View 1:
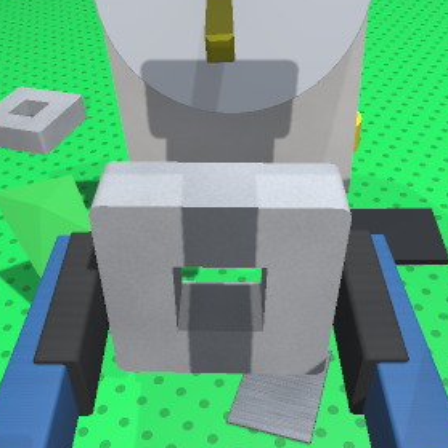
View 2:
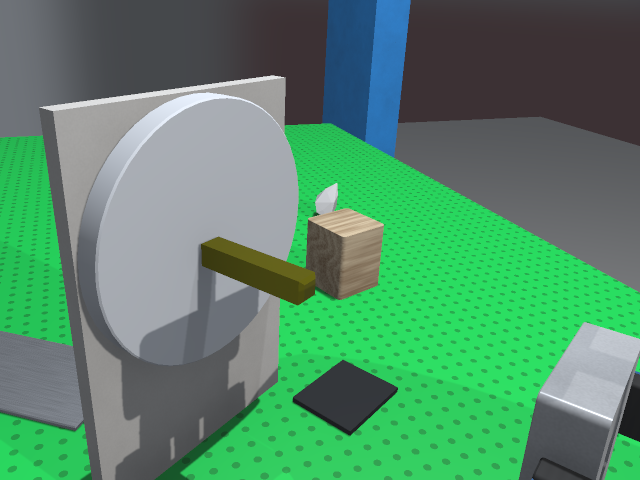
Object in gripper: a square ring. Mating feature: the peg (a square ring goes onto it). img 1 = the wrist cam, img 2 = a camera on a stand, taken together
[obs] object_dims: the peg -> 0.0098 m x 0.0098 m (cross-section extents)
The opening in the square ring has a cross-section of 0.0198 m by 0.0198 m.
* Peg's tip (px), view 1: (220,50)
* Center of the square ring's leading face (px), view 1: (221,252)
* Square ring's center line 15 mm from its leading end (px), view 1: (220,295)
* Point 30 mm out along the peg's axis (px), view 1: (220,90)
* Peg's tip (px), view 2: (309,290)
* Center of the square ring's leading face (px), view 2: (546,427)
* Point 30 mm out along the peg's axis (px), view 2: (382,318)
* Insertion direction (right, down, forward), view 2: [-0.82, -0.26, 0.52]
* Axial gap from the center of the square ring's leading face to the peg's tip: 87 mm
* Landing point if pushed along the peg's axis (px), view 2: (307,324)
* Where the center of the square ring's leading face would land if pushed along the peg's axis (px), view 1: (220,89)

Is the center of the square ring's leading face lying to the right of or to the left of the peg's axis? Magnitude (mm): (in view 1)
0 mm

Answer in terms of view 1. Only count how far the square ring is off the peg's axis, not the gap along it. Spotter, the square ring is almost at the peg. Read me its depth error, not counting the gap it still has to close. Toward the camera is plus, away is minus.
-14 mm

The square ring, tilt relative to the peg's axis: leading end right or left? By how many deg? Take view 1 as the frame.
Right, 1 degree

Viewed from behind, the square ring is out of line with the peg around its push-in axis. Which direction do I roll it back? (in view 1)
Counterclockwise

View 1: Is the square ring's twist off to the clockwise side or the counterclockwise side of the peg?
clockwise

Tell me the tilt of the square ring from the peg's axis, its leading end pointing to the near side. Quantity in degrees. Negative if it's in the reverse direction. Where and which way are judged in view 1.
-2
